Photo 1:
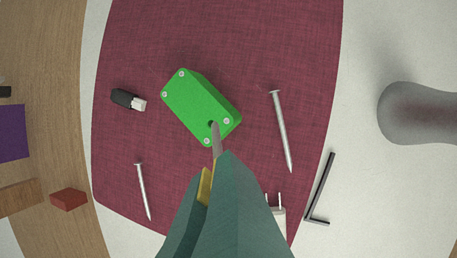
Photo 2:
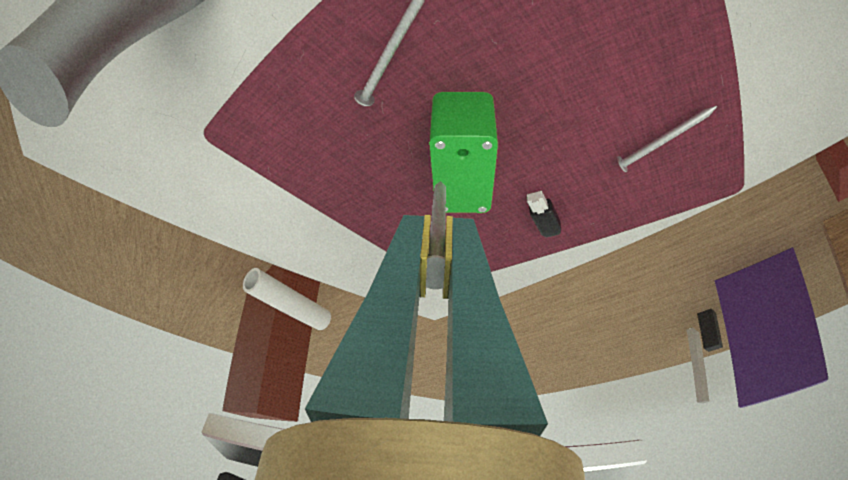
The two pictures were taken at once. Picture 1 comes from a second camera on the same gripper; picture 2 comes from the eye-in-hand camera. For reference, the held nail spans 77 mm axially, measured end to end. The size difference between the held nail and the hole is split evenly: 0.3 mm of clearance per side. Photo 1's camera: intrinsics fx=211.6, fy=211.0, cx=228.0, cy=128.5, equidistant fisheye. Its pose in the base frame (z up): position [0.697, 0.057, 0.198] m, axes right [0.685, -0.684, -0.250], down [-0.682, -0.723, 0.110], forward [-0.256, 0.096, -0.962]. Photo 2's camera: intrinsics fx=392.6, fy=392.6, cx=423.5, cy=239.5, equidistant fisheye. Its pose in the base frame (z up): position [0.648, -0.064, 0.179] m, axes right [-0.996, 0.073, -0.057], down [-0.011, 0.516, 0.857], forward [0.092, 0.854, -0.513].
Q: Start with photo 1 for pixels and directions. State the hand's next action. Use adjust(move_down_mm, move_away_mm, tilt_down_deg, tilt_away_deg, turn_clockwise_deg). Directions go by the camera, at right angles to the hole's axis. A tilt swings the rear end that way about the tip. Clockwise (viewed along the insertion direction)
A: adjust(1.6, 11.7, -26, 15, 0)

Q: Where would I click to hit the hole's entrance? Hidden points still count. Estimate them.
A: (210, 123)

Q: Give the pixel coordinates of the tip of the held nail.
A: (214, 120)

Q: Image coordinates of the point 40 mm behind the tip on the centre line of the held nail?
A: (217, 153)

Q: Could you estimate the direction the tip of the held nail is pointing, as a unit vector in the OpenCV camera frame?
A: [-0.10, -0.47, 0.88]

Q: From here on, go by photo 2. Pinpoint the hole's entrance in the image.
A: (462, 154)

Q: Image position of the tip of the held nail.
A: (440, 181)

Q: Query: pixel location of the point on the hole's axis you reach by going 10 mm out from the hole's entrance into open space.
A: (463, 168)

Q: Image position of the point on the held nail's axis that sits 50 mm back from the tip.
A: (437, 231)

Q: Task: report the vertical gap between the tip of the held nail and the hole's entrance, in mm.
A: 22.7 mm

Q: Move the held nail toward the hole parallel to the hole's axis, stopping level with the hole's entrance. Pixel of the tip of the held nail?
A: (441, 148)

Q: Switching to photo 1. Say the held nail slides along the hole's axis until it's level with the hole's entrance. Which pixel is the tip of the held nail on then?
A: (223, 118)

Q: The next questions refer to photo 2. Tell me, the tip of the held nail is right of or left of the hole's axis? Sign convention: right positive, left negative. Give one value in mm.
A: -11.0
